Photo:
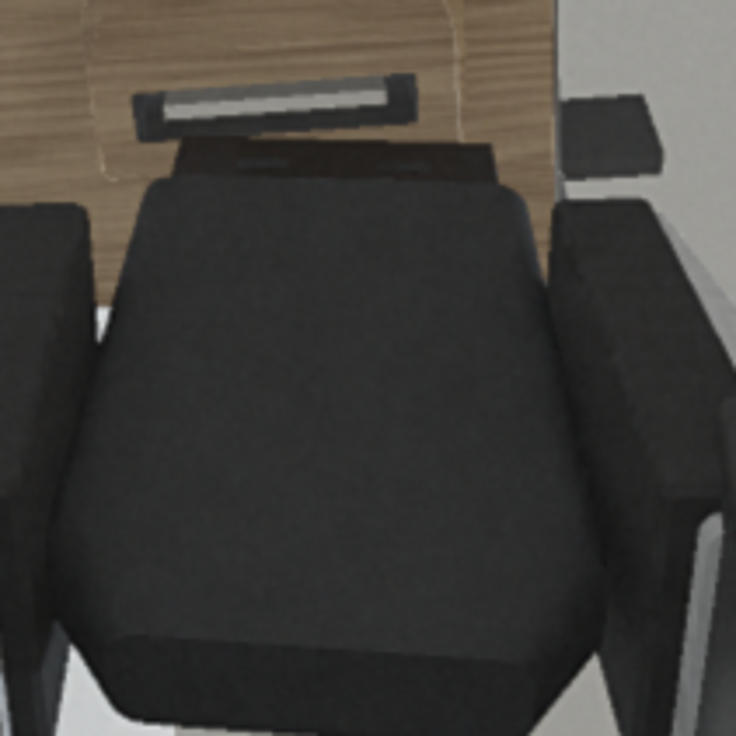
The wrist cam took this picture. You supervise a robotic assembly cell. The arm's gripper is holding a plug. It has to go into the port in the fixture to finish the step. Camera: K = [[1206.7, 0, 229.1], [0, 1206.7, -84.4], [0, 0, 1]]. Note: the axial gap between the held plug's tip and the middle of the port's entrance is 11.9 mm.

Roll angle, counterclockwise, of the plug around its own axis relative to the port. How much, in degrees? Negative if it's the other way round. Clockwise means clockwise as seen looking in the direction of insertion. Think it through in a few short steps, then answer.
Across its tip, its midline runs from [181, 158] to [491, 166]
Matched to the port, that would run from [182, 167] to [491, 156]
So it's rolled about 4° clockwise
Final answer: -4
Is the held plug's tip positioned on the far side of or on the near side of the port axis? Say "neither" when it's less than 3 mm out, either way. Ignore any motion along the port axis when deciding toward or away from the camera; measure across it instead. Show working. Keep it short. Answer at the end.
Tip at [334, 162], port at [274, 108]
Gap along the axis ≈ 11.9 mm
Pushed straight in, it lands at [329, 98]
Its miss has a component of 8.6 px to the near side
Scale that way ≈ 8.77 px/mm
Offset = 8.6 / 8.77 = 1.0 mm
Final answer: neither
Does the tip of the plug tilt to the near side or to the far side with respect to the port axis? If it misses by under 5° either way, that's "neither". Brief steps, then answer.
If it were straight, the plug would be seen about 32° from end-on
It's seen about 32° from end-on
Its back end leans 32 - 32 = 0°
Final answer: neither
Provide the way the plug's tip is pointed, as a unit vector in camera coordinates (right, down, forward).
[0.10, -0.36, 0.93]
